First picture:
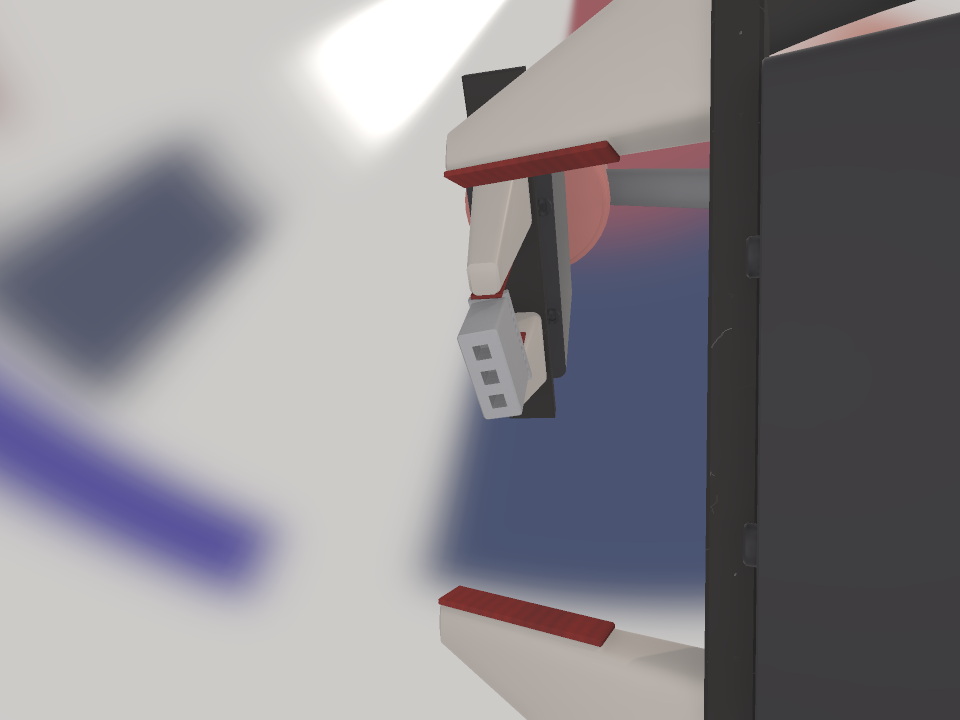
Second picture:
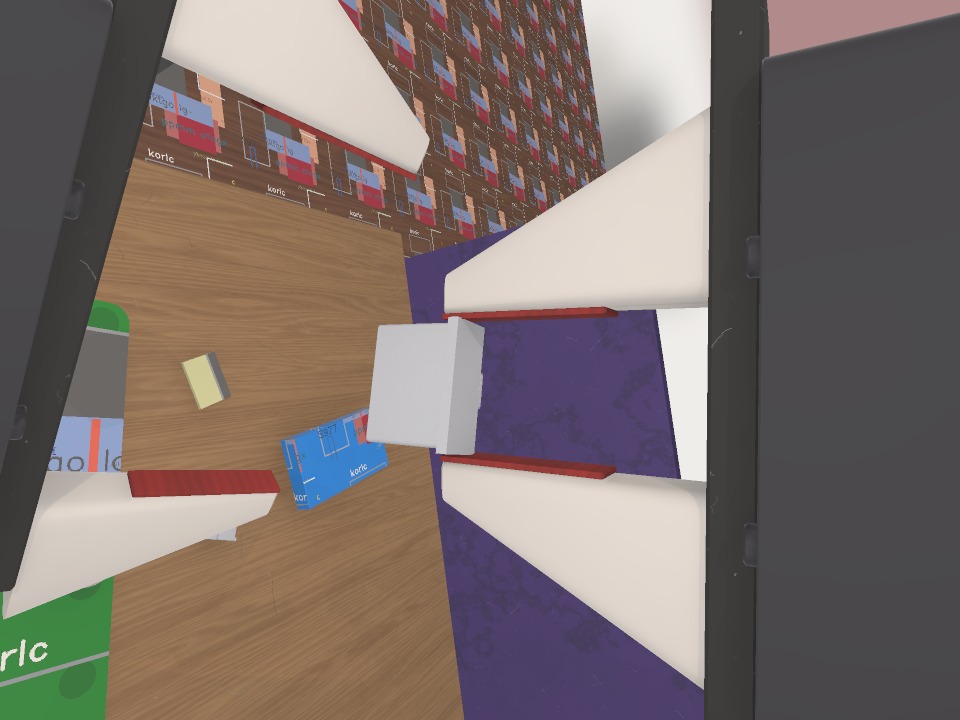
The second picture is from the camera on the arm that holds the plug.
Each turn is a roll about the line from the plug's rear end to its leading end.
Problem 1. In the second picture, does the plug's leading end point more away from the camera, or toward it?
Away
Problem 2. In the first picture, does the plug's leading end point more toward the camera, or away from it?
Toward
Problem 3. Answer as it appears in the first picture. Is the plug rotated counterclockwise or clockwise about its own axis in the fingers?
Counterclockwise
